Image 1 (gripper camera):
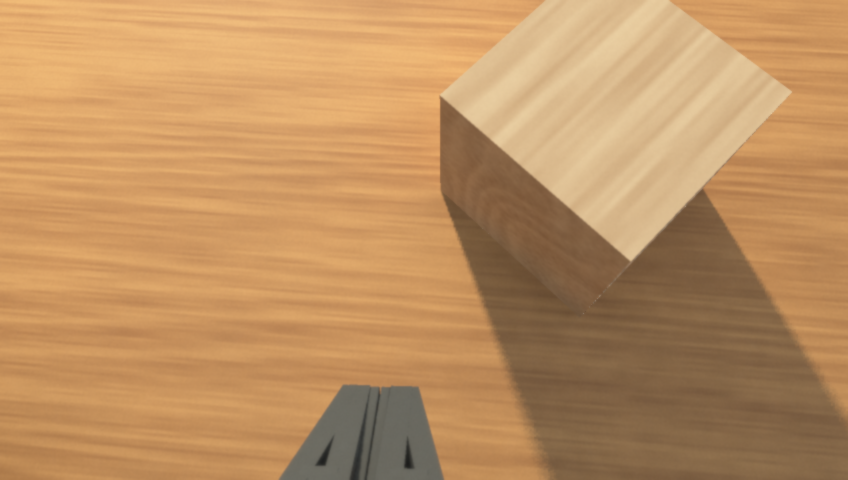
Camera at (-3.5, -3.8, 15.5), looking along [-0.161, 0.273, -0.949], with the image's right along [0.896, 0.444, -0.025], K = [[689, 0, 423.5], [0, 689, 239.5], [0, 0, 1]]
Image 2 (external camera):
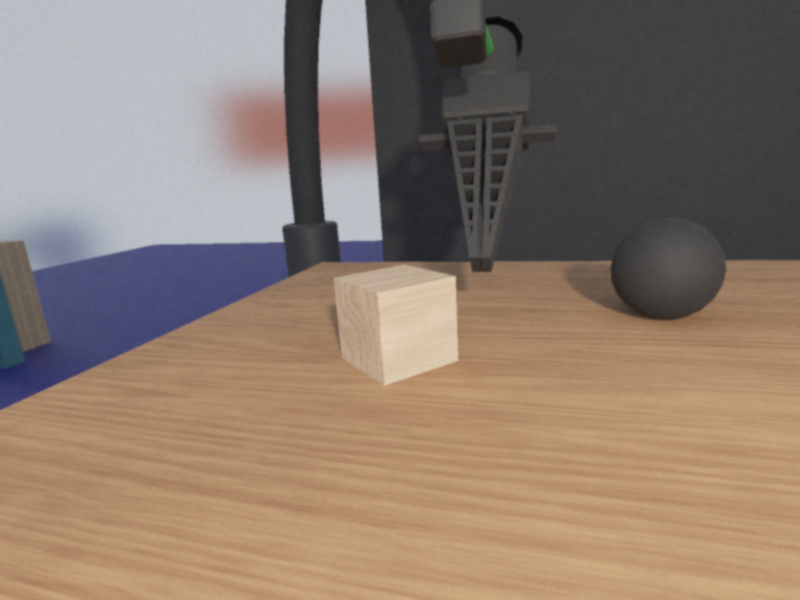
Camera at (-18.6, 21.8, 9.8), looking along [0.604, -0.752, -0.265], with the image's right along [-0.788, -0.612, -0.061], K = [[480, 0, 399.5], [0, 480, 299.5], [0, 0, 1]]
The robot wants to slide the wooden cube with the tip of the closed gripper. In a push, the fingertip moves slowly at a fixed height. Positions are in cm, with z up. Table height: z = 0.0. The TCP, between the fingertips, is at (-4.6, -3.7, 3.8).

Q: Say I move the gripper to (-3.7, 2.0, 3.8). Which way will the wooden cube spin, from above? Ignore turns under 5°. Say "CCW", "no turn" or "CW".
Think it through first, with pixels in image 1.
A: The push goes from (381, 429) to (565, 168).
In image 1, it goes mostly up.
The center of mass is at (589, 148). Projected to the push's height, it's at (606, 111).
The push's line passes through the center of mass.
Pushing up, through the center of mass, slides it with almost no turn.
Answer: no turn

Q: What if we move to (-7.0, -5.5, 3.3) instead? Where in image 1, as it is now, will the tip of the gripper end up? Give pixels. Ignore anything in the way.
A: (208, 467)

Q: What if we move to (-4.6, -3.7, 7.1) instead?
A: (359, 414)

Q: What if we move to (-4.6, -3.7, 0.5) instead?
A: (394, 438)
